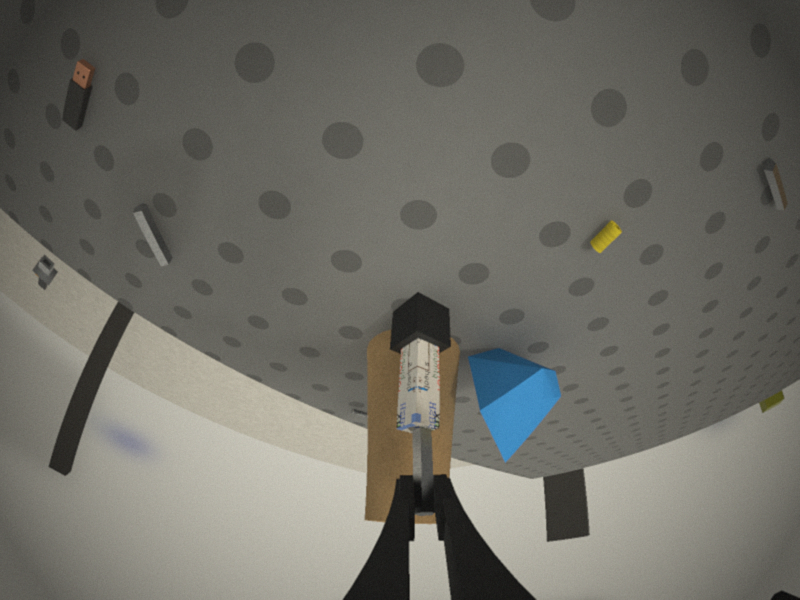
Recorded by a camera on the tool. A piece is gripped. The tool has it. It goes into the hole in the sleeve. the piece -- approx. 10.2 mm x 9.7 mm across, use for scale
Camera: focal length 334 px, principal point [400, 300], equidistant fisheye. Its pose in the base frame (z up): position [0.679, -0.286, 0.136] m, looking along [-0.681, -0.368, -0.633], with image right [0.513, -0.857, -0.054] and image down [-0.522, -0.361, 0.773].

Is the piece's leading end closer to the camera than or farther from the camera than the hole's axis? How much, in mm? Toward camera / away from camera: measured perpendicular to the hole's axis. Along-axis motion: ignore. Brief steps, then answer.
Tip at [422, 431], hole at [417, 429]
Gap along the axis ≈ 1.6 mm
Pushed straight in, it lands at [422, 428]
Its miss has a component of 0.8 px closer to the camera
Scale that way ≈ 0.54 px/mm
Offset = 0.8 / 0.54 = 1.5 mm
Answer: 1.5 mm closer
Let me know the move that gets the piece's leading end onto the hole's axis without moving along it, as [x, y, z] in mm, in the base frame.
[-2.7, 1.4, 0.0]
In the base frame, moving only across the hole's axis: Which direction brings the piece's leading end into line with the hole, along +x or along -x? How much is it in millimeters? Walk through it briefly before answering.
Move right ≈ -2.7 mm, along [0.55, -0.83, 0.00]
Move farther from the camera ≈ 1.5 mm, along [-0.83, -0.55, 0.00]
x: -2.7 × 0.55 + 1.5 × -0.83 = -2.7 mm
Answer: 2.7 mm -x
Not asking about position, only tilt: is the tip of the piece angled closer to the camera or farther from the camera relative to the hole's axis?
Farther
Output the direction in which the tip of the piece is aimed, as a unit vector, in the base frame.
[-0.15, -0.04, -0.99]
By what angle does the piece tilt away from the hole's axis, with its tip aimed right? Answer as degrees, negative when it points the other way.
-3
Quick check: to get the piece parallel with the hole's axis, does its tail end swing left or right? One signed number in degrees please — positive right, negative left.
-3
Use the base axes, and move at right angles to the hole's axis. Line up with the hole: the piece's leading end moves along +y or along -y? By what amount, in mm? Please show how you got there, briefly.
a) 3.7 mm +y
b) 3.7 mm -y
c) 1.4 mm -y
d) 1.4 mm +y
Move right ≈ -2.7 mm, along [0.55, -0.83, 0.00]
Move farther from the camera ≈ 1.5 mm, along [-0.83, -0.55, 0.00]
y: -2.7 × -0.83 + 1.5 × -0.55 = 1.4 mm
Answer: d
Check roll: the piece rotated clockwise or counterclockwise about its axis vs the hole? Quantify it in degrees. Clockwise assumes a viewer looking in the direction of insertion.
16° counterclockwise
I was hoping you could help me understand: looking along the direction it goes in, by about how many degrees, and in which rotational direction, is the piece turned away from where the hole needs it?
16° counterclockwise
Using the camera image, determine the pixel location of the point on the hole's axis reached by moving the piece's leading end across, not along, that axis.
[417, 431]
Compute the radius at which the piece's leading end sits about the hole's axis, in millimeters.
3.1
